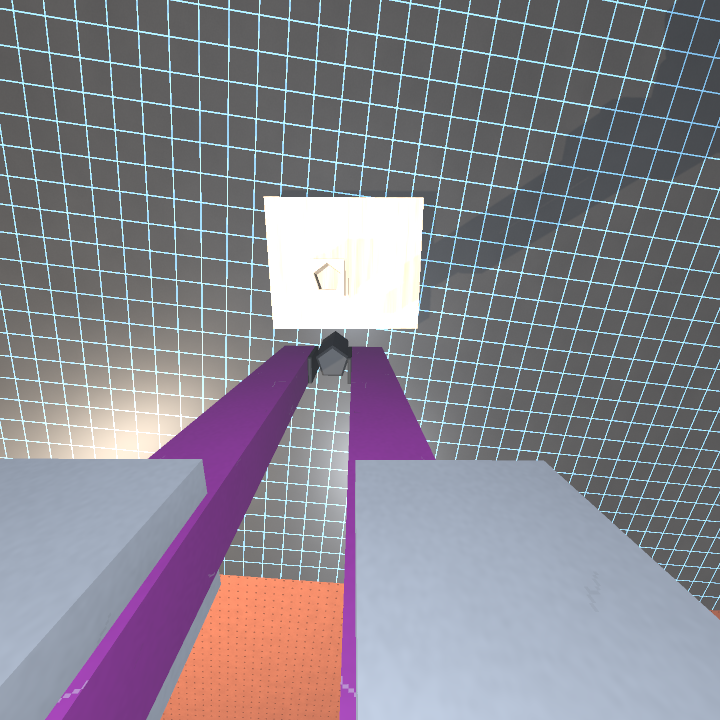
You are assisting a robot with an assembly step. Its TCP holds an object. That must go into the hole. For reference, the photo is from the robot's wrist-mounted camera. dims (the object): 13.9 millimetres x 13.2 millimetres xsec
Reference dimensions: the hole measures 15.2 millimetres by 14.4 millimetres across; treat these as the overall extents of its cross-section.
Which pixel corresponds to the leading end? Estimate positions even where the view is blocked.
(335, 343)
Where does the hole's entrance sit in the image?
(327, 277)
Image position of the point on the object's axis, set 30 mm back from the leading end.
(333, 357)
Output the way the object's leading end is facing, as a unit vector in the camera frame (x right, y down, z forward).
[-0.05, -0.26, 0.96]
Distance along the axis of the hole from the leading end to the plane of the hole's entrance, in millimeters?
Hard to tell when looking along the axis: roughly 2 to 19 mm. A side view would settle it.
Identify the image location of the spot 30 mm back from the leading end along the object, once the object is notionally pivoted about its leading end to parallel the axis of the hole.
(331, 354)
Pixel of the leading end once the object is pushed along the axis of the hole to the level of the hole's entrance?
(336, 340)
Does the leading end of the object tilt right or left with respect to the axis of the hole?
left
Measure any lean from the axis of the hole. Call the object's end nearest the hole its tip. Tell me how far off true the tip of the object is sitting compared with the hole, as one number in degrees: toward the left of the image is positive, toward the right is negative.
2°
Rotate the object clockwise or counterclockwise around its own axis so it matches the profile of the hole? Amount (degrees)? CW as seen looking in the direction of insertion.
counterclockwise, 1 degree
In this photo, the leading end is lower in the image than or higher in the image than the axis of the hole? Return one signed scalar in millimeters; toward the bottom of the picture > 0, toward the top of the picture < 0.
+36.1
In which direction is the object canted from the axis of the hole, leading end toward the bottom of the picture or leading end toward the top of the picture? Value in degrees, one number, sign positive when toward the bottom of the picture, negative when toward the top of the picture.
-2
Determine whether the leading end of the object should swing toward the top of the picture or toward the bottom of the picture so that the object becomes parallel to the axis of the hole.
down
